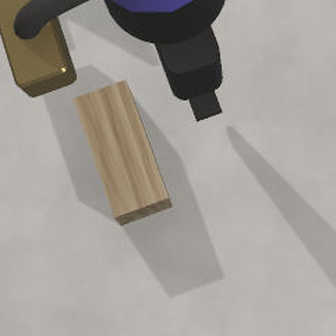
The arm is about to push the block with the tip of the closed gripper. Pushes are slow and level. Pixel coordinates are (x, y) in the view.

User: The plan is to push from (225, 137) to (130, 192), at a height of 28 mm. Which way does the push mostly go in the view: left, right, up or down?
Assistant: left

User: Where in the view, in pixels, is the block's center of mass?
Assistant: (123, 153)

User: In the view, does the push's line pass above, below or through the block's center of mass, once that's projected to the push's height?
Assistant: Below it

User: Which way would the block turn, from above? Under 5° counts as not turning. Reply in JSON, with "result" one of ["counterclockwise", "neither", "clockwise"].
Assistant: {"result": "clockwise"}
